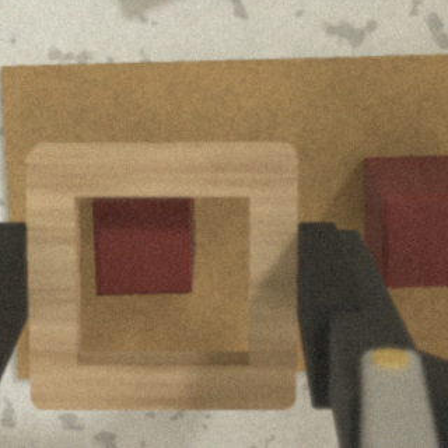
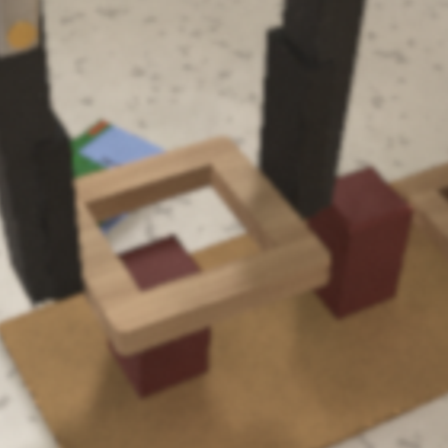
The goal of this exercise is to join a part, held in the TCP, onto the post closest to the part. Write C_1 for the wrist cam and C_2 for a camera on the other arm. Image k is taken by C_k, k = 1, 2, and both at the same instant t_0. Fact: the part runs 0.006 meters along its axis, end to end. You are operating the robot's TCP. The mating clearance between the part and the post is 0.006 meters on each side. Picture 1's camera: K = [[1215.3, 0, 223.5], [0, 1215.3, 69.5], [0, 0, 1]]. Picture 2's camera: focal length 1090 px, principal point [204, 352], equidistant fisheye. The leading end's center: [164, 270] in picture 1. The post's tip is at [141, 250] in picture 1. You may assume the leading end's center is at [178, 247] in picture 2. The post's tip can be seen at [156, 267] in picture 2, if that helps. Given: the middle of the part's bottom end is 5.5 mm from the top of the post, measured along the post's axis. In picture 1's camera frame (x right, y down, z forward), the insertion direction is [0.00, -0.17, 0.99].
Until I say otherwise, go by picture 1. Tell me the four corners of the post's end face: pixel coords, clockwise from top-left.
[97, 210], [183, 208], [185, 290], [101, 292]
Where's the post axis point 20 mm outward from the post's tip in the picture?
[133, 289]
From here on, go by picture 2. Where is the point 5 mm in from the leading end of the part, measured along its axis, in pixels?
[178, 229]
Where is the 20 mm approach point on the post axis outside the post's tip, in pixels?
[154, 194]
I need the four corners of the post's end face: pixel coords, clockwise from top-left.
[107, 256], [172, 233], [205, 279], [139, 303]
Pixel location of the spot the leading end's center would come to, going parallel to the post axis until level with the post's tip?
[178, 266]
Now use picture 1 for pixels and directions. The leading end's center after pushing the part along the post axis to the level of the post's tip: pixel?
[165, 260]
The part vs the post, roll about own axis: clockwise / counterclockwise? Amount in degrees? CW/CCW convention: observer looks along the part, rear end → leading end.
Clockwise, 2 degrees
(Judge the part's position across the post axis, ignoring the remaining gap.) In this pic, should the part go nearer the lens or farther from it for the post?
Nearer
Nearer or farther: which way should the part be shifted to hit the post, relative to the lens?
Nearer
